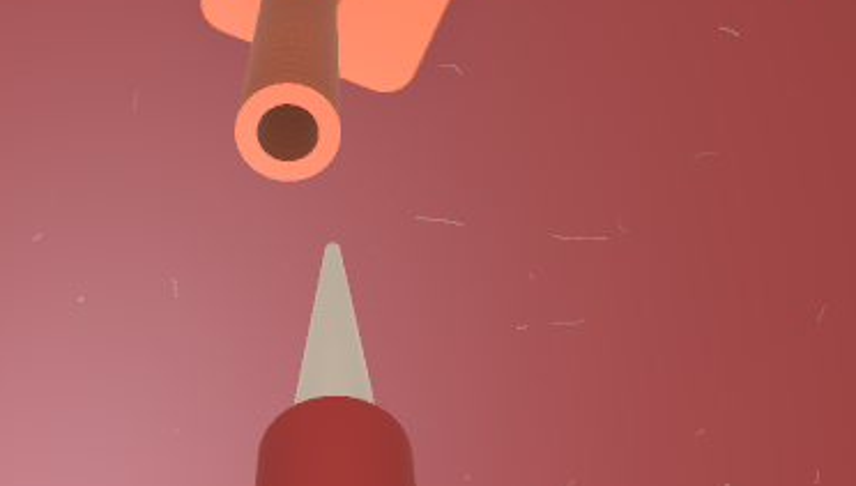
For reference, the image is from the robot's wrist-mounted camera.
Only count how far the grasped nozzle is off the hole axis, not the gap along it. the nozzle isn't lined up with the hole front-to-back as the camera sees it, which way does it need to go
back, away from the camera
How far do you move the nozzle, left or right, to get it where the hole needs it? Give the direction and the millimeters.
7.3 mm left
